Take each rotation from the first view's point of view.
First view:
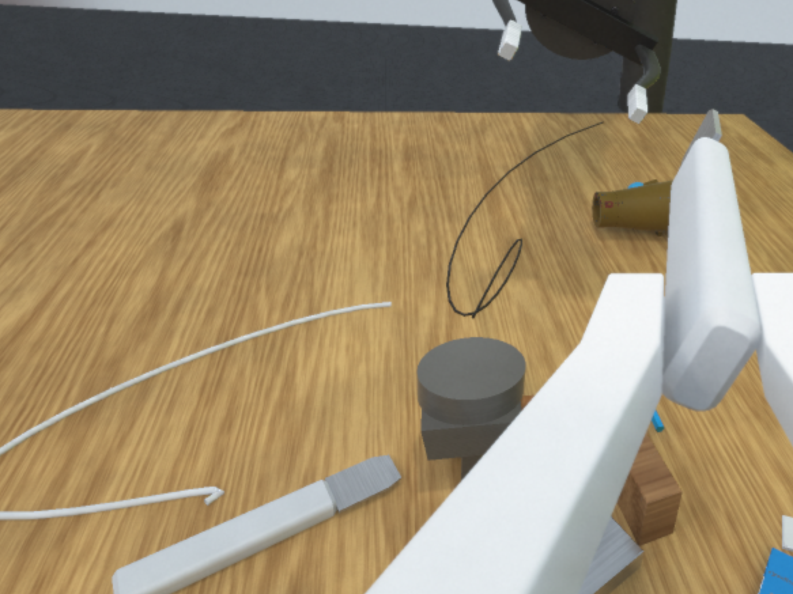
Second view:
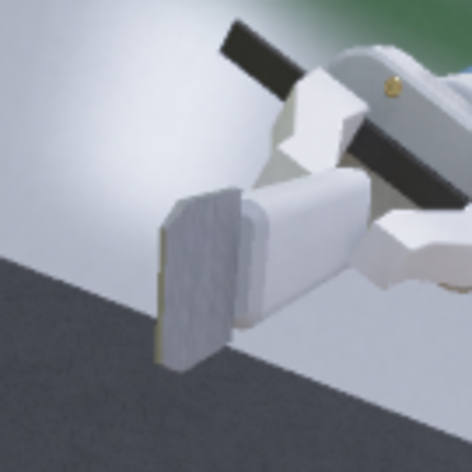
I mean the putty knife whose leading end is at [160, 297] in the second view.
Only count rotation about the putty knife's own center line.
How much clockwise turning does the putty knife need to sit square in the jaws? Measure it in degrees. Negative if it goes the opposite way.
-28
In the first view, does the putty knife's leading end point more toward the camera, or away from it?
away
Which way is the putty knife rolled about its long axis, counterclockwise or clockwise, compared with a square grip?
clockwise
